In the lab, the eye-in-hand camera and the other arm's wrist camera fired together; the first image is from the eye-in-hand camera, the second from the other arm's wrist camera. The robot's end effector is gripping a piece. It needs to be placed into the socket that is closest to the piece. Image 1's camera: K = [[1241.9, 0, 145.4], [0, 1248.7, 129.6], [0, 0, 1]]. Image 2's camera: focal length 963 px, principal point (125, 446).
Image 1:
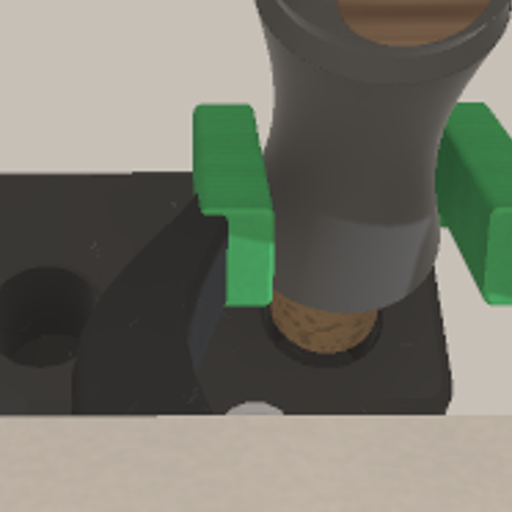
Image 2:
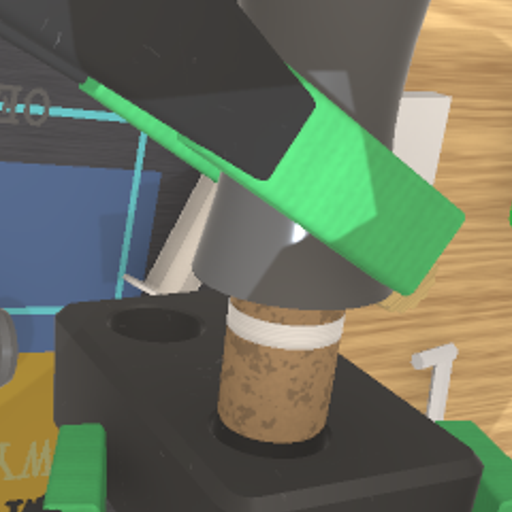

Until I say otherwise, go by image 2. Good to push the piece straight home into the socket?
Yes. It's lined up and straight, so push it straight in.
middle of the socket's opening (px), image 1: (321, 312)
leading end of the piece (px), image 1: (322, 307)
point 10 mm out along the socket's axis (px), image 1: (328, 277)
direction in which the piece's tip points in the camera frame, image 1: [0.02, 0.61, 0.79]
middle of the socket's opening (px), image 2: (269, 427)
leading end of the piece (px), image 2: (270, 417)
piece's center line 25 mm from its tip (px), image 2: (294, 252)
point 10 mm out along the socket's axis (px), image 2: (278, 365)
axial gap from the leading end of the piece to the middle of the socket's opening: 1.6 mm
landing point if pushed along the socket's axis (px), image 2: (269, 427)
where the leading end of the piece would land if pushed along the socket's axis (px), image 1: (321, 312)

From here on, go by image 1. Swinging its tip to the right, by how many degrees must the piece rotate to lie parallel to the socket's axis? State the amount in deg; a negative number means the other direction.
0

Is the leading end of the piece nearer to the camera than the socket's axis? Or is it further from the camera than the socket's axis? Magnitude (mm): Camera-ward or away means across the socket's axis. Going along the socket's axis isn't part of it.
0.0 mm
